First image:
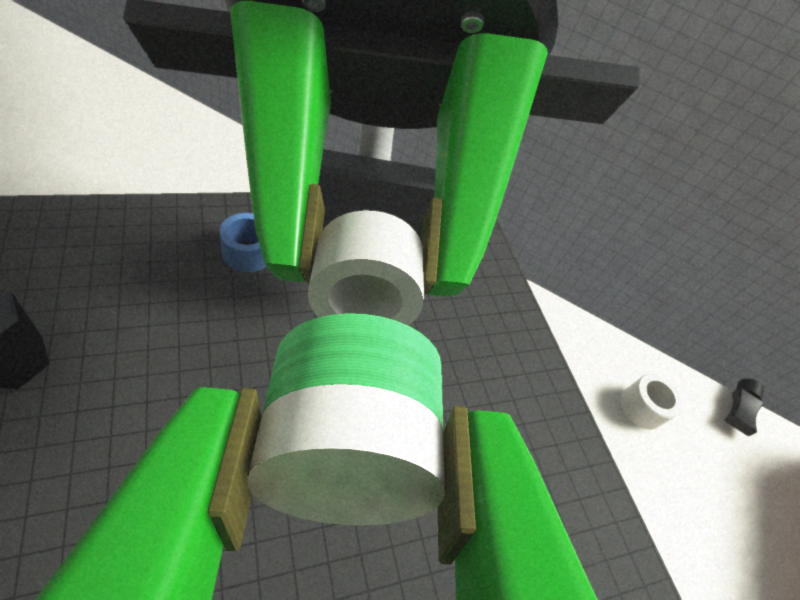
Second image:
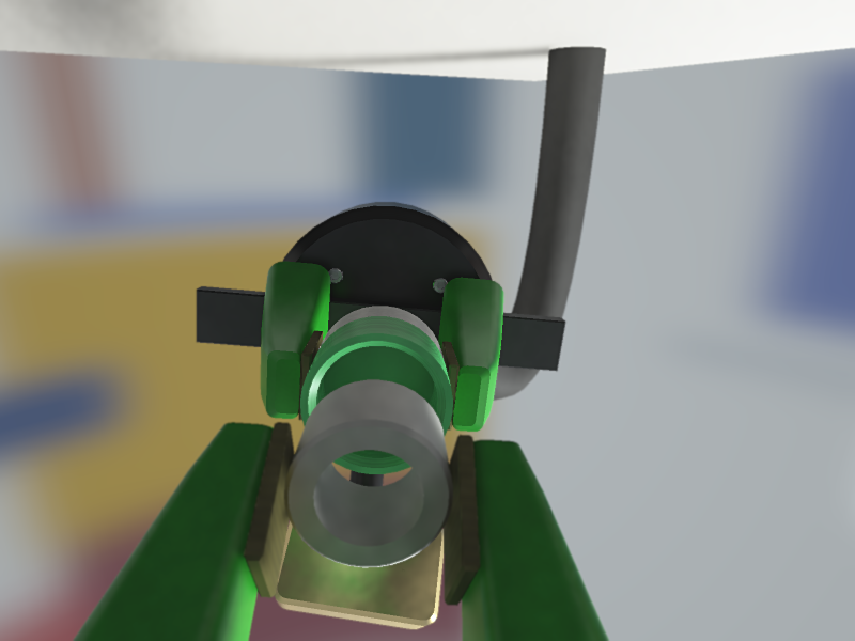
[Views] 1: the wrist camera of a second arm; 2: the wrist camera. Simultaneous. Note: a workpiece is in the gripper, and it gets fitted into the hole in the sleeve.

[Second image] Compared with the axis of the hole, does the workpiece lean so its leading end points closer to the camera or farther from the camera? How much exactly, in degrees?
0°
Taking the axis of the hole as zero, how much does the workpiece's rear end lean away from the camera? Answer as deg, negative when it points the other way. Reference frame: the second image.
0
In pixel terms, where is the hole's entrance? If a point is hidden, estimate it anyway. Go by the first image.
[359, 366]
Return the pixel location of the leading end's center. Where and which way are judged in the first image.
[365, 300]
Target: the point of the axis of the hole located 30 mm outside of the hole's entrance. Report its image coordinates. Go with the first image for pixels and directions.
[369, 258]
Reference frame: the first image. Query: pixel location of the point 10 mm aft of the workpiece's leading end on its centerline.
[368, 267]
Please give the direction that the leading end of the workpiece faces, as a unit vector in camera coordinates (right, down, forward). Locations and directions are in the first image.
[-0.03, 0.74, -0.67]
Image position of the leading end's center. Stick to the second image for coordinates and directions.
[373, 446]
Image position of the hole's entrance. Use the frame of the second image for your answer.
[377, 406]
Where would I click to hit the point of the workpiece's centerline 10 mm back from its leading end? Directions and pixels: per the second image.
[371, 477]
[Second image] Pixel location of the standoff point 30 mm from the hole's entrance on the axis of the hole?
[370, 488]
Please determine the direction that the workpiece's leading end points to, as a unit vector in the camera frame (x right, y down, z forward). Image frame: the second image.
[-0.06, -0.26, 0.96]
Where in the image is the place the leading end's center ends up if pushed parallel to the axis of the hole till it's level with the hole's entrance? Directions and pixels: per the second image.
[377, 406]
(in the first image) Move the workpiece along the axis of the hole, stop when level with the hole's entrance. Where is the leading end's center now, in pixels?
[359, 366]
